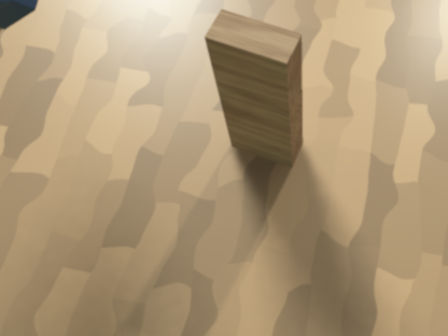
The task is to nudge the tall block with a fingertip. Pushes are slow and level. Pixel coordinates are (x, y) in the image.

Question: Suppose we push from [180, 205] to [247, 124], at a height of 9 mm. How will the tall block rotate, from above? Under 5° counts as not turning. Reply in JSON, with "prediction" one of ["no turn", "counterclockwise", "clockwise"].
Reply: {"prediction": "clockwise"}
